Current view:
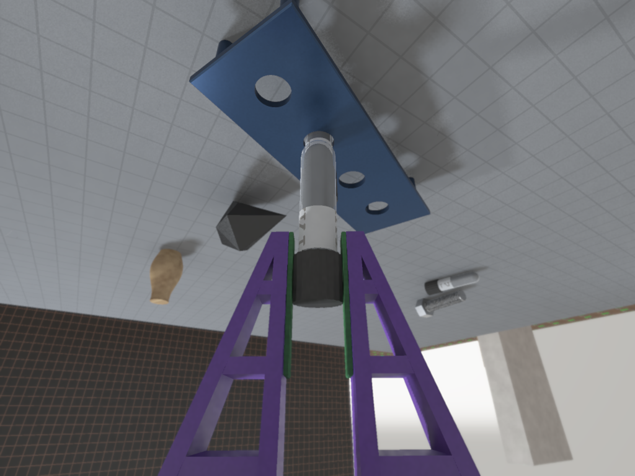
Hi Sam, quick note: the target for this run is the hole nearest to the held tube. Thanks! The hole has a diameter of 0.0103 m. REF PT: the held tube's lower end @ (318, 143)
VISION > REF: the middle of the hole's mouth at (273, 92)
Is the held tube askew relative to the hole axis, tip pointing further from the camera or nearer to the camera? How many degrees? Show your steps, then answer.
If it were straight, the held tube would be seen about 45° from end-on
It's seen about 52° from end-on
Its back end leans 52 - 45 = 7° further from the camera, so its tip points nearer to the camera
Answer: nearer, 7 degrees
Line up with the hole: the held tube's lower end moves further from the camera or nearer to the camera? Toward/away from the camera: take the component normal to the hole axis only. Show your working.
Tip at (318, 143), hole at (273, 92)
Gap along the axis ≈ 17.2 mm
Pushed straight in, it lands at (318, 99)
Its miss has a component of 4.1 px further from the camera
Scale that way ≈ 3.04 px/mm
Offset = 4.1 / 3.04 = 1.3 mm
Answer: nearer
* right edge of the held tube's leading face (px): (326, 144)
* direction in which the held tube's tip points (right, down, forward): [0.01, -0.93, 0.37]
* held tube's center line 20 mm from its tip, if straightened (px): (318, 207)
